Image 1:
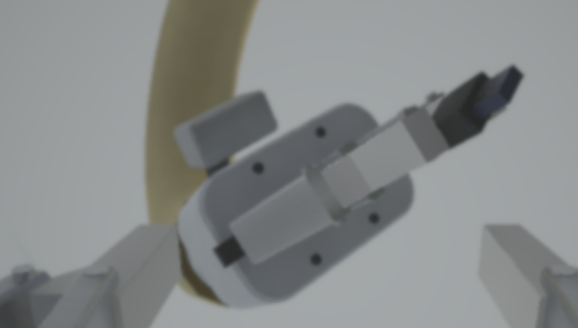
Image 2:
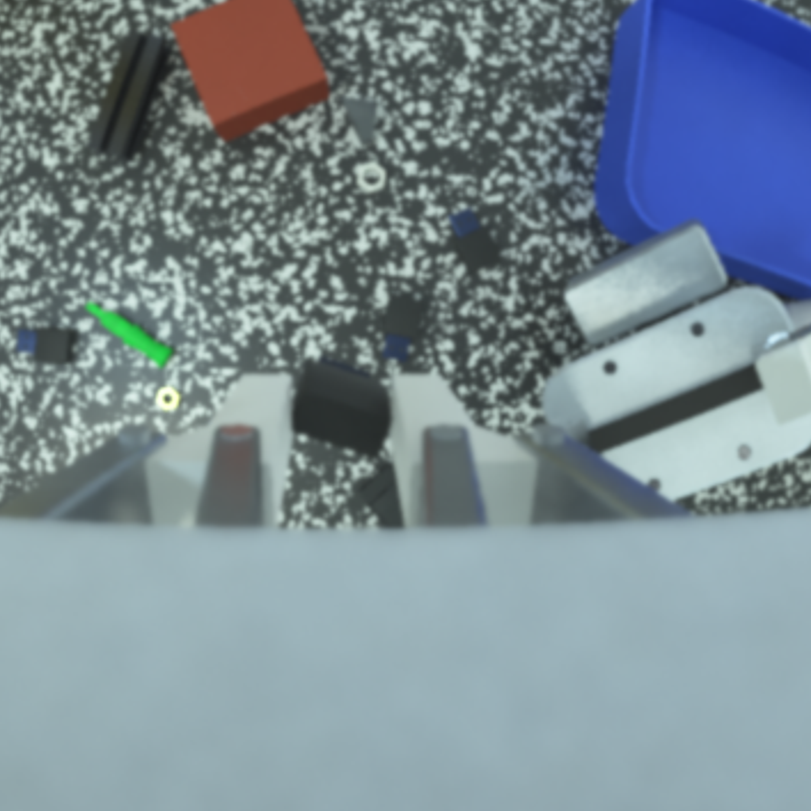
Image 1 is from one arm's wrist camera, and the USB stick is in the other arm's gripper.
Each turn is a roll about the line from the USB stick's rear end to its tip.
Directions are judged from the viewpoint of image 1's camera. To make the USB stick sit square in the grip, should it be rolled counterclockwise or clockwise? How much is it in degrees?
19.8° clockwise
